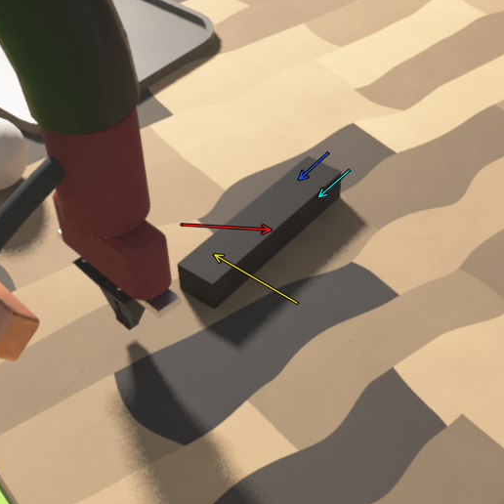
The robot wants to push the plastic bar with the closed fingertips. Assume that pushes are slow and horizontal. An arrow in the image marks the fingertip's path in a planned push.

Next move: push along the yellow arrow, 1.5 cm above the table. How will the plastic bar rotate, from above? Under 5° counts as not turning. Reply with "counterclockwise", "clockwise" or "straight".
clockwise
